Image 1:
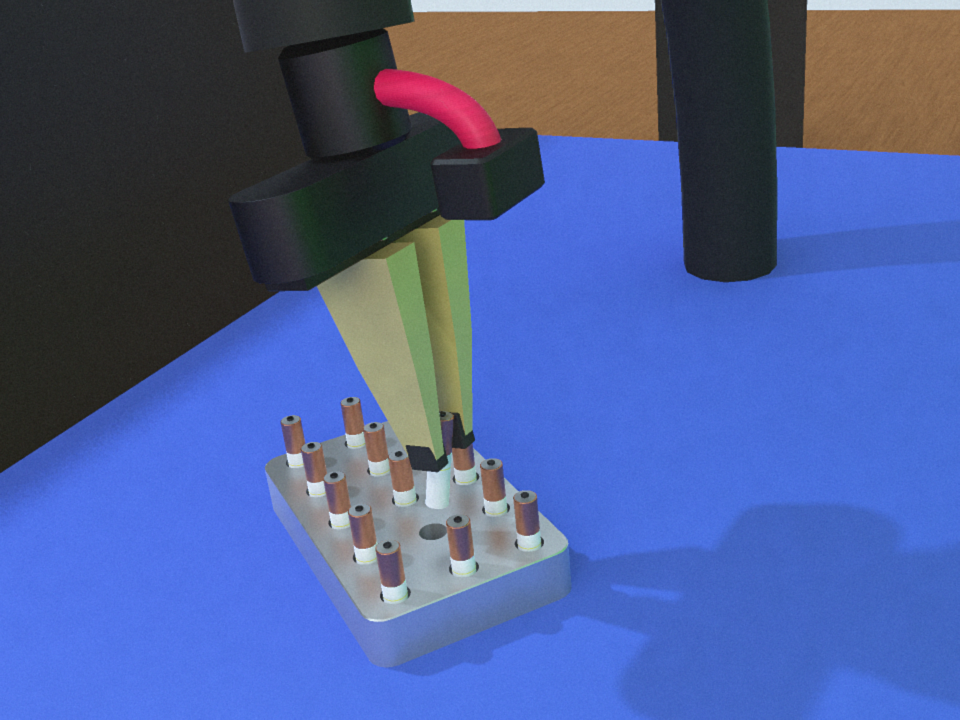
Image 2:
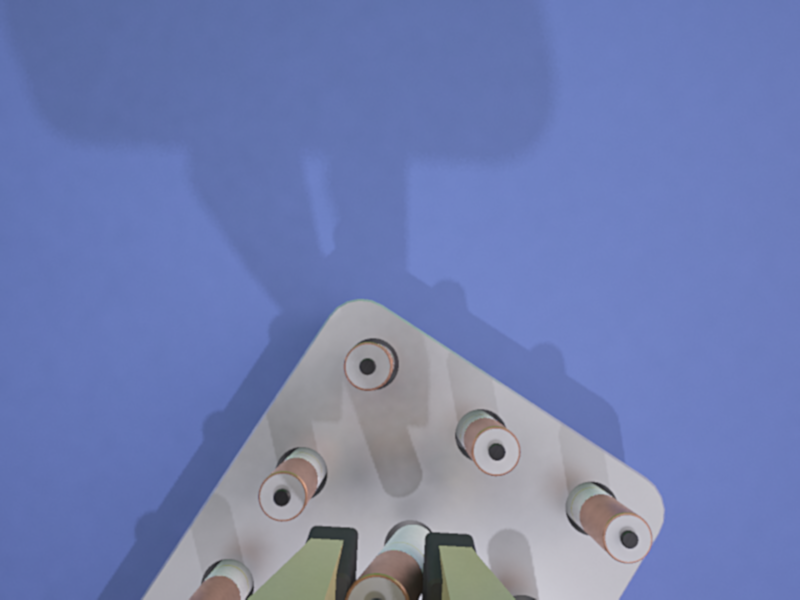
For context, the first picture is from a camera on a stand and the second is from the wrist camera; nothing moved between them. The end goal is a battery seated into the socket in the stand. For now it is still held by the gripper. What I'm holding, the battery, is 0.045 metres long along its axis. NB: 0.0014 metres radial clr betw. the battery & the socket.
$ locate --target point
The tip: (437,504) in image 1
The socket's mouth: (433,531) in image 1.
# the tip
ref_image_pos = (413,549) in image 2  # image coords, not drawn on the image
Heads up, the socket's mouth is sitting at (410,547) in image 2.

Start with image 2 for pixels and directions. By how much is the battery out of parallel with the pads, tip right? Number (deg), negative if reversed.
9

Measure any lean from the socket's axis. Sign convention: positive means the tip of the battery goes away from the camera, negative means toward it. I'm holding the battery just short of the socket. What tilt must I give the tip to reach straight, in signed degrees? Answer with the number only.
-6

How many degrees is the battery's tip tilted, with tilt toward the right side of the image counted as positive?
8°

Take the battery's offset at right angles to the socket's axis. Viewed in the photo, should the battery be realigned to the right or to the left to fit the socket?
Left

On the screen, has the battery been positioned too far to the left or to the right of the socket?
It has been positioned too far to the right.

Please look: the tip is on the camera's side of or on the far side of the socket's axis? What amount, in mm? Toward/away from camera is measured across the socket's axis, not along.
4.7 mm to the camera's side

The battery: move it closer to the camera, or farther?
Farther

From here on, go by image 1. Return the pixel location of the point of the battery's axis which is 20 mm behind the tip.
(439,464)

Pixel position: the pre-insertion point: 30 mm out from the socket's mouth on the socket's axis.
(425,476)

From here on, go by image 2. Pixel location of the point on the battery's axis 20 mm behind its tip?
(400,571)

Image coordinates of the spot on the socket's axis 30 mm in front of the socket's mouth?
(412,594)

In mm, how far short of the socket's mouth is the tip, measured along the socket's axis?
16.7 mm

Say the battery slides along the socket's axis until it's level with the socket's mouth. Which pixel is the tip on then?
(412,527)

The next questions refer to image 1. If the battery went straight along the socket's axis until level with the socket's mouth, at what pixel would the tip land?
(441,534)
